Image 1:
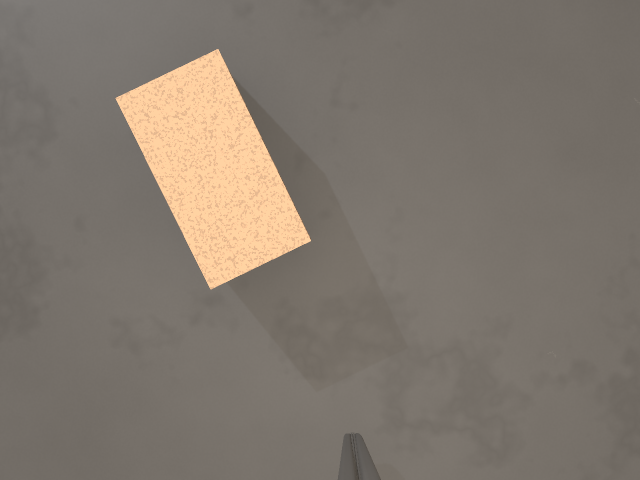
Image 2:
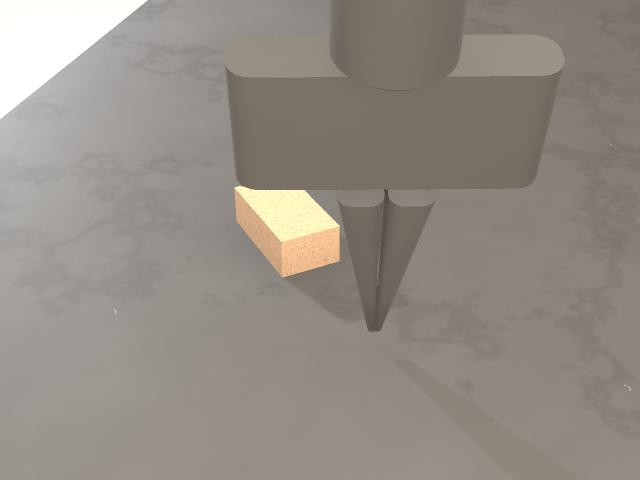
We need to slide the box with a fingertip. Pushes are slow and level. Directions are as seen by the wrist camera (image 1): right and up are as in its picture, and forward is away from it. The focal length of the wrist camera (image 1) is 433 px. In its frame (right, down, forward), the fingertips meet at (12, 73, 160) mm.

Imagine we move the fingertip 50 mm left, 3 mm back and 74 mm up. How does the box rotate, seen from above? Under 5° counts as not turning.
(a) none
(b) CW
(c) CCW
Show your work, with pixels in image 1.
The push goes from (352, 437) to (214, 238).
In image 1, it goes mostly up.
The center of mass is at (221, 174).
The push's line passes left of the center of mass.
Pushing up, left of the center of mass, turns it clockwise.
Answer: b

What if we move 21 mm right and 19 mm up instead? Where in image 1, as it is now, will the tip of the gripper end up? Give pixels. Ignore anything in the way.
(407, 386)

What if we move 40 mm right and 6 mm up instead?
(461, 420)
